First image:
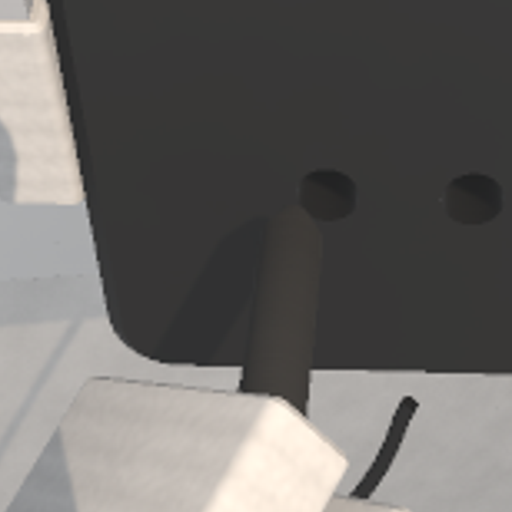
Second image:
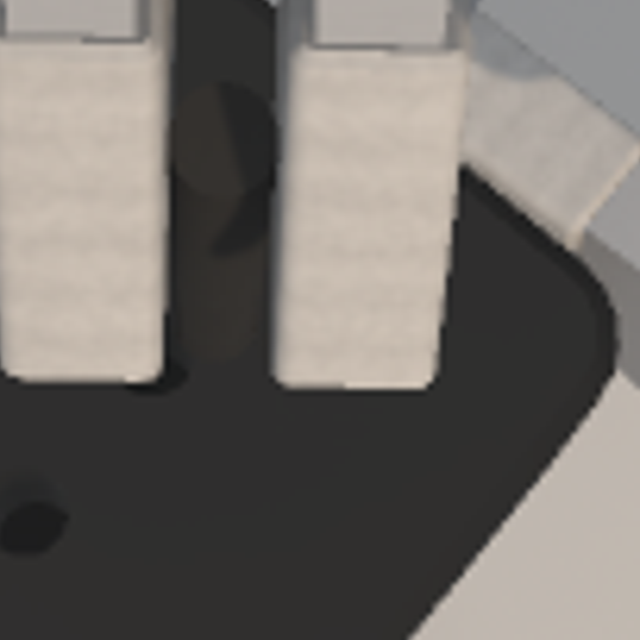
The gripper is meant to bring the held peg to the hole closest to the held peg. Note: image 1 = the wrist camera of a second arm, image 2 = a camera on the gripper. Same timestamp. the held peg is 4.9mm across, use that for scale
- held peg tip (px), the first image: (293, 215)
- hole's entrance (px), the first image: (327, 195)
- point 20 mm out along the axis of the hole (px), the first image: (314, 369)
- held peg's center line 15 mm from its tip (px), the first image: (278, 351)
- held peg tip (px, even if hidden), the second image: (214, 329)
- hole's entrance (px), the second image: (151, 351)
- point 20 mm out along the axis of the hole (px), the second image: (143, 268)
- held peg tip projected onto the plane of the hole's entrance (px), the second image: (214, 352)
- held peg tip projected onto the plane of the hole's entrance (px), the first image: (298, 165)
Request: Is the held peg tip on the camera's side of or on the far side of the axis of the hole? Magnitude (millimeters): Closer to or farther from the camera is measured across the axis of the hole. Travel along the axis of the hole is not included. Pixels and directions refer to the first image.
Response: camera's side, 2.7 mm
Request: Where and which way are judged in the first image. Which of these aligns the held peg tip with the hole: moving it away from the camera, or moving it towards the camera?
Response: away
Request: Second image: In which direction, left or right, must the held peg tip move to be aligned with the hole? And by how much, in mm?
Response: left, 3.7 mm
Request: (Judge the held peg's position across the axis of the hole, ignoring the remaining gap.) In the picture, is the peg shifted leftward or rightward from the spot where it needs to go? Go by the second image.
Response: It's shifted rightward.
